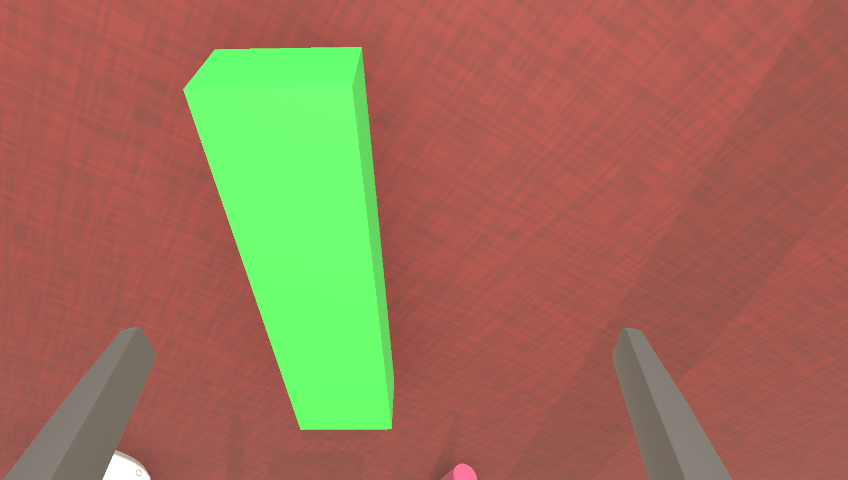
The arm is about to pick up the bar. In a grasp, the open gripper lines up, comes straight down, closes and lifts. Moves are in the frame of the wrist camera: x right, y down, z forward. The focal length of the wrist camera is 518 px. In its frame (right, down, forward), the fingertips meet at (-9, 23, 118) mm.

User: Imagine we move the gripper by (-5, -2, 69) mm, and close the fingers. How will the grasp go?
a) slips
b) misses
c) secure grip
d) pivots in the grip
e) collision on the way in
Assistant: c

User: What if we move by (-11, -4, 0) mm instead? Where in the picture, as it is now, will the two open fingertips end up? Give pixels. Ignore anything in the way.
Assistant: (100, 322) and (569, 323)

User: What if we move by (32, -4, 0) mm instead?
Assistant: (287, 323) and (756, 324)

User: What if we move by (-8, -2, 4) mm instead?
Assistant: (125, 329) and (578, 329)

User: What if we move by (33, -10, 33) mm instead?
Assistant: (321, 285) and (687, 285)

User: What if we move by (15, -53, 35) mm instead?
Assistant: (263, 137) and (625, 137)

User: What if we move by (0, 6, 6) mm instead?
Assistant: (162, 362) and (607, 362)

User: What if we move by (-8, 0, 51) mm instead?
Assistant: (206, 310) and (534, 310)
